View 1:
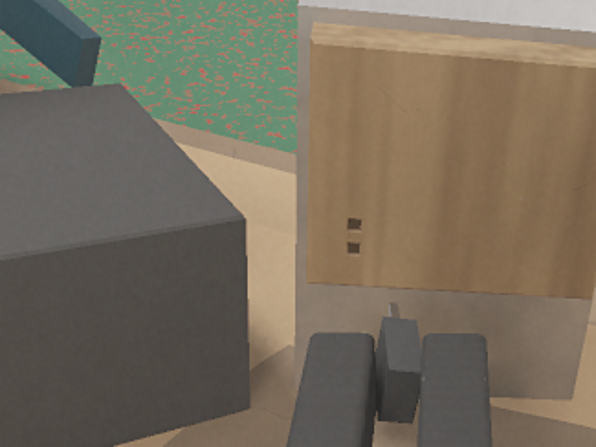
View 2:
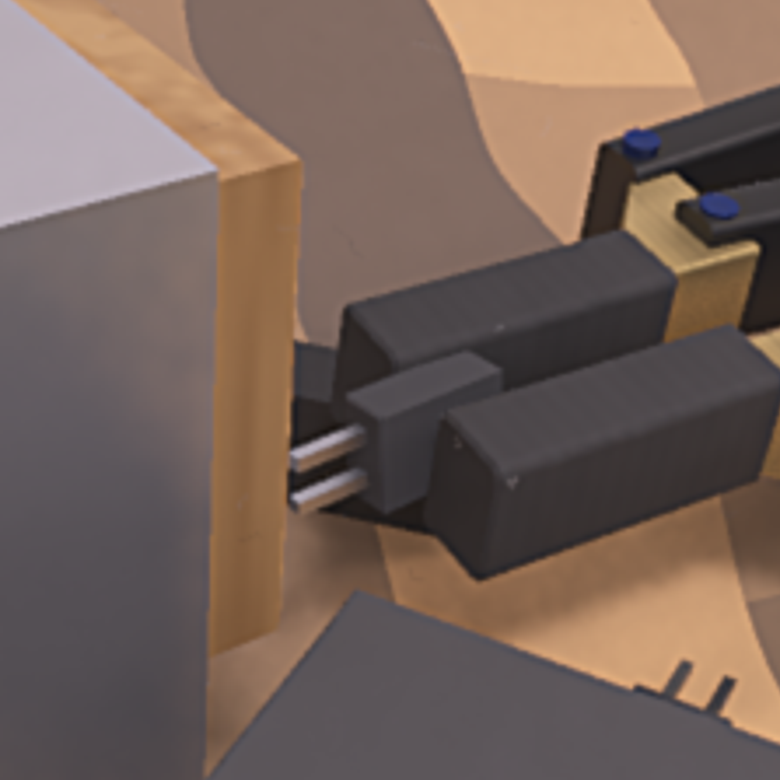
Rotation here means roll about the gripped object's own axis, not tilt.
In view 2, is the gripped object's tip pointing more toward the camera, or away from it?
Toward
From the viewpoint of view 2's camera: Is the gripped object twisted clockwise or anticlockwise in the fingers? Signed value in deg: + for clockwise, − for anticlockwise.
-12
